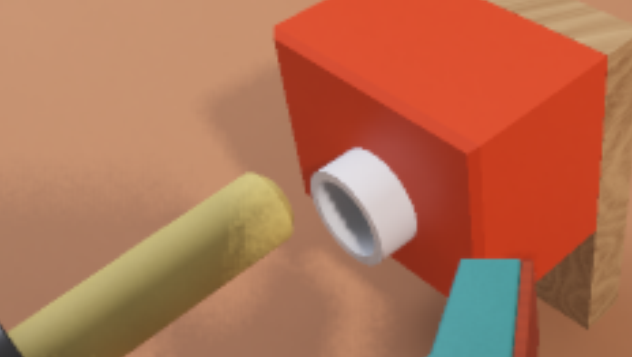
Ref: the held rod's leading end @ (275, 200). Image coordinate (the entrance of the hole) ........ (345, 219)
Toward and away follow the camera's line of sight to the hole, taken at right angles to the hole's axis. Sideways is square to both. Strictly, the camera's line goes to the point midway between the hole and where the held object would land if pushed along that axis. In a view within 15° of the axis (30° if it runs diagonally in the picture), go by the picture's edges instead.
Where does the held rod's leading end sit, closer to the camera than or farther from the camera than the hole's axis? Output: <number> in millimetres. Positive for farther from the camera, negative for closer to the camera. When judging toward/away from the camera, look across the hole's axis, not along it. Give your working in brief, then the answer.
Leading end at (275, 200), hole at (345, 219)
Gap along the axis ≈ 14.8 mm
Pushed straight in, it lands at (339, 159)
Its miss has a component of 28.4 px closer to the camera
Scale that way ≈ 2.13 px/mm
Offset = 28.4 / 2.13 = 13.3 mm
Final answer: -13.3

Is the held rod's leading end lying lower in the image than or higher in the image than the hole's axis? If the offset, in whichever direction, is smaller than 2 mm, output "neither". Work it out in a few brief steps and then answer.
Leading end at (275, 200), hole at (345, 219)
Gap along the axis ≈ 14.8 mm
Pushed straight in, it lands at (339, 159)
Its miss has a component of 52.8 px up in the image
Scale that way ≈ 5.27 px/mm
Offset = 52.8 / 5.27 = 10.0 mm
Final answer: higher

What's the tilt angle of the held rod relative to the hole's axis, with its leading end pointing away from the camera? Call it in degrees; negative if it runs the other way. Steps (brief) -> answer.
If it were straight, the held rod would be seen about 70° from end-on
It's seen about 68° from end-on
Its tail end leans 70 - 68 = 2° closer to the camera, so its leading end points farther from the camera
Final answer: 2
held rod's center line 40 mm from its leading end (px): (89, 328)
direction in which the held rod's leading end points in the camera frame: [0.67, -0.48, 0.57]
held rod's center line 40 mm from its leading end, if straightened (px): (85, 323)
